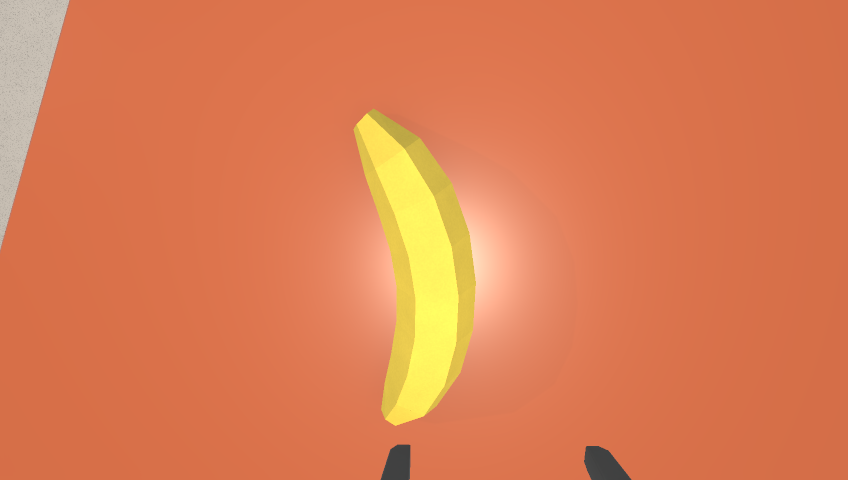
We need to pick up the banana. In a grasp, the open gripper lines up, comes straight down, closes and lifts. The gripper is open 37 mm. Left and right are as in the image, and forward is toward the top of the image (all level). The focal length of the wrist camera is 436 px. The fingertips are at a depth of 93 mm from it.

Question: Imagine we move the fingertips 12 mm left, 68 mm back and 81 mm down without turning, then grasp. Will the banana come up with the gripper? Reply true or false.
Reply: false

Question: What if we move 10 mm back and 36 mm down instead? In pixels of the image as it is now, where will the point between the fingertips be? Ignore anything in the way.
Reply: [476, 393]
